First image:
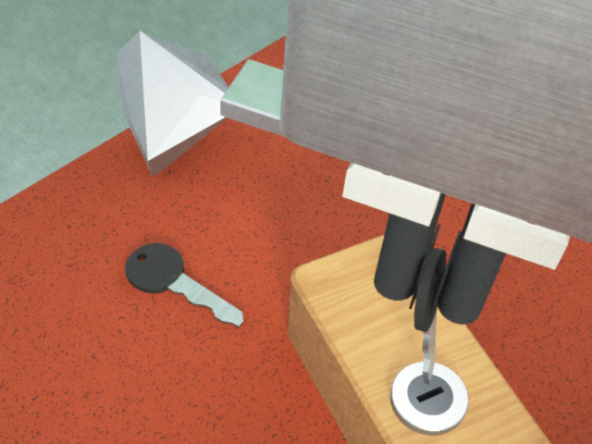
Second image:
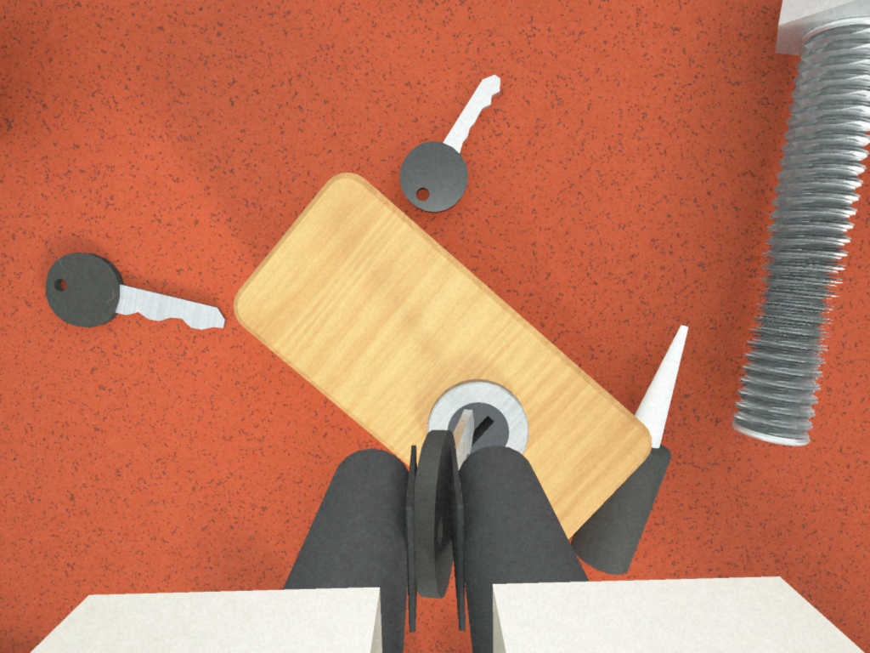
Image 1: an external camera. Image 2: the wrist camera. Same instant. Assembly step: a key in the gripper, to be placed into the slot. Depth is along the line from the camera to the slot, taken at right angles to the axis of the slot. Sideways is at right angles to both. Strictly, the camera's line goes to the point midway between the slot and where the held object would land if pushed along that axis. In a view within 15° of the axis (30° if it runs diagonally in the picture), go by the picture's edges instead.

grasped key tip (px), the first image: [427, 380]
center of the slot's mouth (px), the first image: [430, 394]
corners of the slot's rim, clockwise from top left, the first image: [415, 397], [440, 386], [444, 391], [419, 402]
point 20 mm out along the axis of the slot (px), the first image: [440, 362]
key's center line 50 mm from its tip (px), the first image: [430, 278]
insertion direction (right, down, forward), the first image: [-0.04, 0.64, 0.77]
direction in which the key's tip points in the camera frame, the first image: [0.09, 0.70, 0.71]
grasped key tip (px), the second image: [469, 425]
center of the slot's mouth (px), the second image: [478, 432]
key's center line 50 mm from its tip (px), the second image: [432, 525]
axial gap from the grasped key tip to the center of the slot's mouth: 3.0 mm
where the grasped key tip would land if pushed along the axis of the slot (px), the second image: [469, 421]
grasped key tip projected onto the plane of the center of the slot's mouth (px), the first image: [426, 385]

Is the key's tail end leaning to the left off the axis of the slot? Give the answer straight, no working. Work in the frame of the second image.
yes

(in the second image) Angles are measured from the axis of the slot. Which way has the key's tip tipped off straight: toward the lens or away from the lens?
Away from the lens, by 2.7°.

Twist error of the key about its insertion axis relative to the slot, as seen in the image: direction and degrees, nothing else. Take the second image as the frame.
counterclockwise 42.2°

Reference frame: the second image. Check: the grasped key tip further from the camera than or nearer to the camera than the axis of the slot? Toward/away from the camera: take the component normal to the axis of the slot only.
nearer

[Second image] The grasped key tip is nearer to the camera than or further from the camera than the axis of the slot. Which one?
nearer

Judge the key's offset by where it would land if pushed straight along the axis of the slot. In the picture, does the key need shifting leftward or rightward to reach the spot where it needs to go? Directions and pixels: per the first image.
It needs shifting rightward.

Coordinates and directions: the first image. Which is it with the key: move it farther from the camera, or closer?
Move it closer to the camera, 2.8 mm.

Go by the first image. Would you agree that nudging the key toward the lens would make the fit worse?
No
